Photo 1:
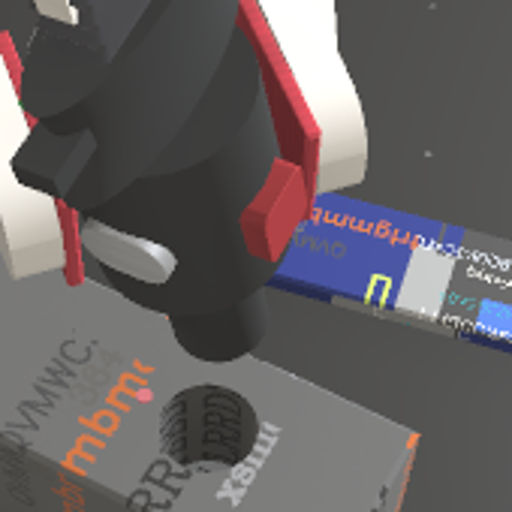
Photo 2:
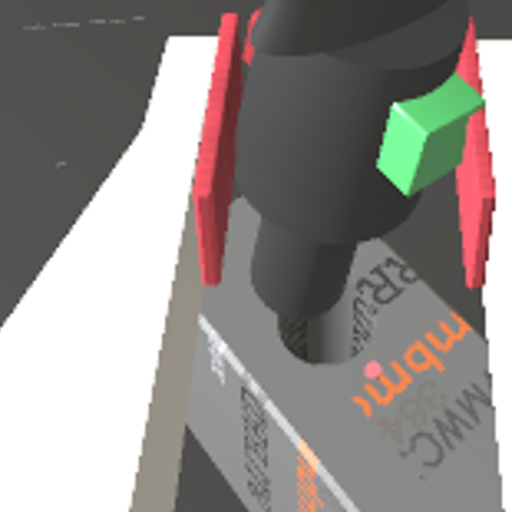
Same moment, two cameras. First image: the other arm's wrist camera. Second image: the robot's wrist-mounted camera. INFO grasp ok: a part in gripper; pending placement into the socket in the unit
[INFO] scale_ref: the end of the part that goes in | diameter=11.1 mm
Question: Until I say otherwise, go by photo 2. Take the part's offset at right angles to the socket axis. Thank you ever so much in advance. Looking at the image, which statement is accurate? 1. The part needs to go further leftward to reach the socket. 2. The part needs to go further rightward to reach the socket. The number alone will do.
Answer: 2
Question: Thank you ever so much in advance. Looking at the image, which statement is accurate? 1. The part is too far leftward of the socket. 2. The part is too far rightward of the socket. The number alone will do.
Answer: 1
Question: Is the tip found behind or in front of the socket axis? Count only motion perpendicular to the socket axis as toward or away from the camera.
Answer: in front
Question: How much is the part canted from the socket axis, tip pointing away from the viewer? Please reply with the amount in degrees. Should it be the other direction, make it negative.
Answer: -1
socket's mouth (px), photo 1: (208, 427)
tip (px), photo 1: (221, 321)
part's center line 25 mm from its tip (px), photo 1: (184, 196)
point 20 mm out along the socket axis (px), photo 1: (209, 336)
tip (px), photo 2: (297, 276)
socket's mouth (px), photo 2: (326, 319)
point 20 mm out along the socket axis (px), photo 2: (326, 215)
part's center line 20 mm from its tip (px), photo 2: (329, 157)
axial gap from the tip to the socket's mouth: 15 mm
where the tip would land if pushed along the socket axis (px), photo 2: (299, 353)
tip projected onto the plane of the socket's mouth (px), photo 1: (219, 390)
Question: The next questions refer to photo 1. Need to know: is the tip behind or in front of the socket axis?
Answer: behind
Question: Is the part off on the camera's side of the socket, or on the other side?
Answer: the other side
